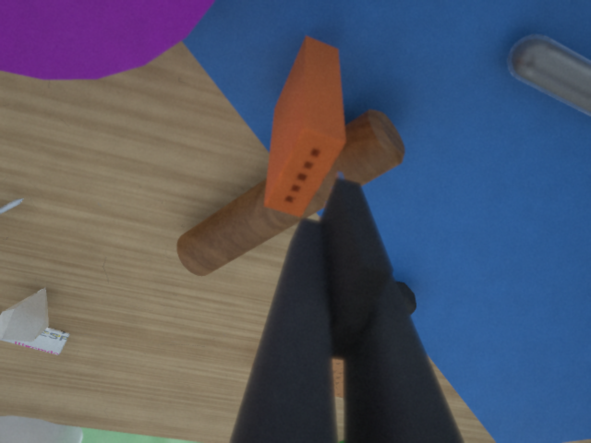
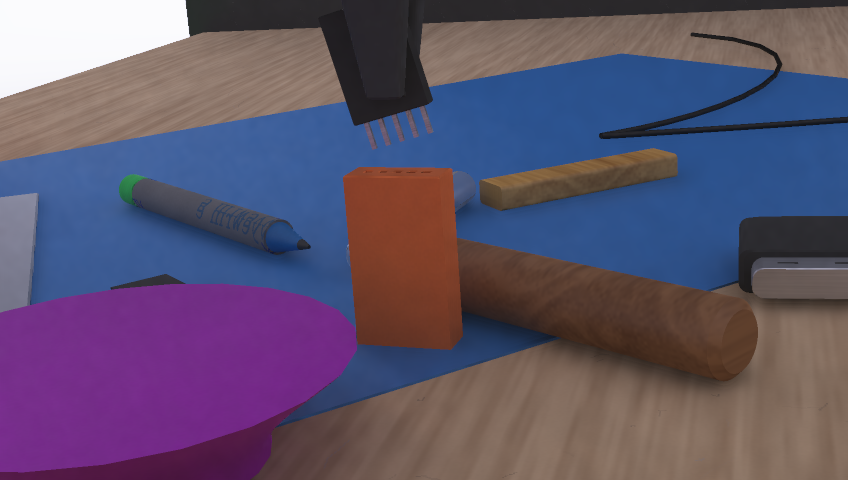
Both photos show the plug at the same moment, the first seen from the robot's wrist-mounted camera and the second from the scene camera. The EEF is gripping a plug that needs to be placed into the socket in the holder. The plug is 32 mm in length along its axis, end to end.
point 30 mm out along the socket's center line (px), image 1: [298, 297]
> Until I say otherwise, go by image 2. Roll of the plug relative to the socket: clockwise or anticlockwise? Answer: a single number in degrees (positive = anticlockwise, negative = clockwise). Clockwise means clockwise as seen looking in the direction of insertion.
5
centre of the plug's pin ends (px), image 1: [327, 203]
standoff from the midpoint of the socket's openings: 5.9 mm
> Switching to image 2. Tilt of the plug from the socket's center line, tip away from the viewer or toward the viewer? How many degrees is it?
5° toward
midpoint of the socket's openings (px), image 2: [397, 171]
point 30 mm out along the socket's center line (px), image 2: [387, 38]
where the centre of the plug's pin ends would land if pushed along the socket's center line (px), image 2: [404, 166]
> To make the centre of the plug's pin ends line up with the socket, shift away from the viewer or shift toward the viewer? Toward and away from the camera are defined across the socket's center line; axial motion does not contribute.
toward
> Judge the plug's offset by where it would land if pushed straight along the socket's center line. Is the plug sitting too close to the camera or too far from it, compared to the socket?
Too far
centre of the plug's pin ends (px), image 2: [402, 140]
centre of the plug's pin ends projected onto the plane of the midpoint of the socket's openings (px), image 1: [326, 184]
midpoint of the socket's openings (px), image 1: [301, 177]
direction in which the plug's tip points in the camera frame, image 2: [0.31, 0.93, 0.18]
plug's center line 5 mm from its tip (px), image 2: [395, 120]
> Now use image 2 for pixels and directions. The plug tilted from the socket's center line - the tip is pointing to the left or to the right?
right
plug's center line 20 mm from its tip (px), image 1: [341, 264]
